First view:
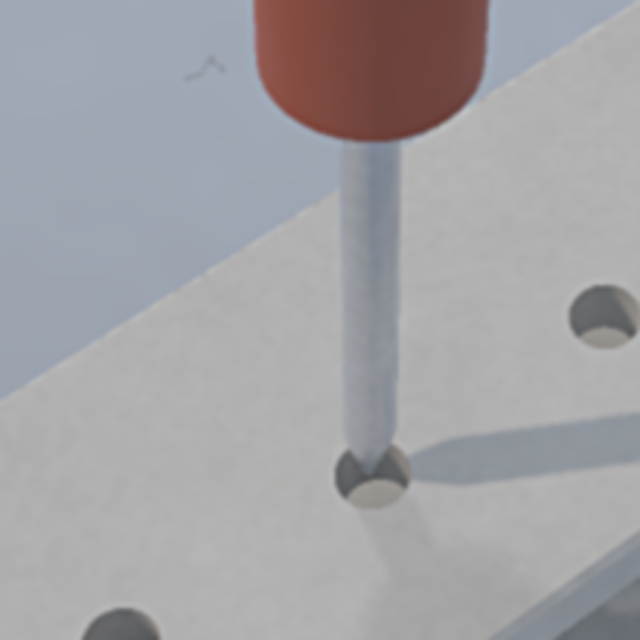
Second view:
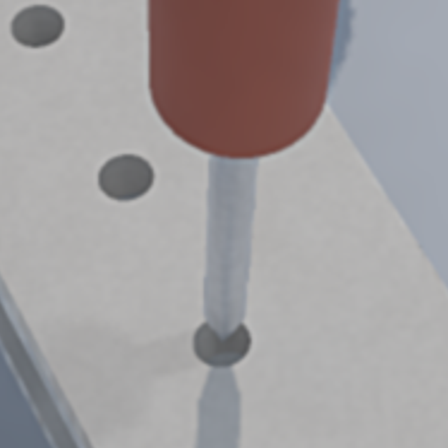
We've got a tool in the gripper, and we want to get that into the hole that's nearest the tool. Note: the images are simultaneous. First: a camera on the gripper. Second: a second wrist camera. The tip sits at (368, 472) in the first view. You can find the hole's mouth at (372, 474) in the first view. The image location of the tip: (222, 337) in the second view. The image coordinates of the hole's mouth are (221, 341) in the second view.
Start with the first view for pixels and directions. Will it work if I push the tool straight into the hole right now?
Not yet. Swing the tool's upper end 5 degrees left and 6 degrees toward the camera, pivoting on its tip. Then push it straight in.
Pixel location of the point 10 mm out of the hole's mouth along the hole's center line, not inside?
(357, 376)
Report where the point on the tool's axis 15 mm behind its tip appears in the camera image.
(369, 281)
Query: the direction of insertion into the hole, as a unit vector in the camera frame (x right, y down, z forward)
[-0.03, 0.53, 0.85]
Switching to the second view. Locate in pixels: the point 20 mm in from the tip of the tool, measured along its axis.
(232, 176)
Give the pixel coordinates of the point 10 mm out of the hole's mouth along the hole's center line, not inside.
(207, 254)
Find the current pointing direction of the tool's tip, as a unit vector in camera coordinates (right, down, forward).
[-0.15, 0.41, 0.90]
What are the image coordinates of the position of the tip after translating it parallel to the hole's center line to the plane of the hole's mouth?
(223, 339)
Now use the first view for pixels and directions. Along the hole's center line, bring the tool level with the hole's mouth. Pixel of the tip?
(368, 473)
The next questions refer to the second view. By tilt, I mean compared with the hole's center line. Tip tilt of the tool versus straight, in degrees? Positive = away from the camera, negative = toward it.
+6°
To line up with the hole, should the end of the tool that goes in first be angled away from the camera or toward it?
toward
